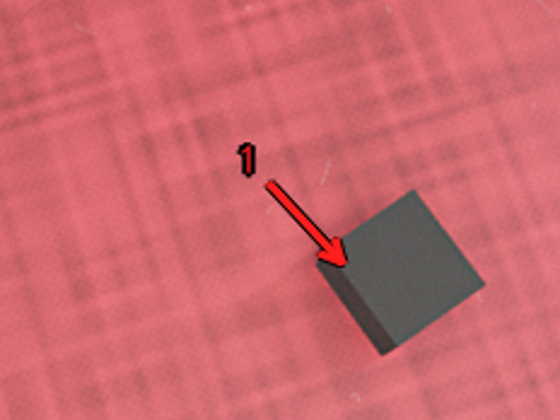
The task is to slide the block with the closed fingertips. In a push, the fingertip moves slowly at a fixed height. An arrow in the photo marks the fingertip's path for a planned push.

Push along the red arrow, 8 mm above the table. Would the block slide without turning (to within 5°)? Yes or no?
No
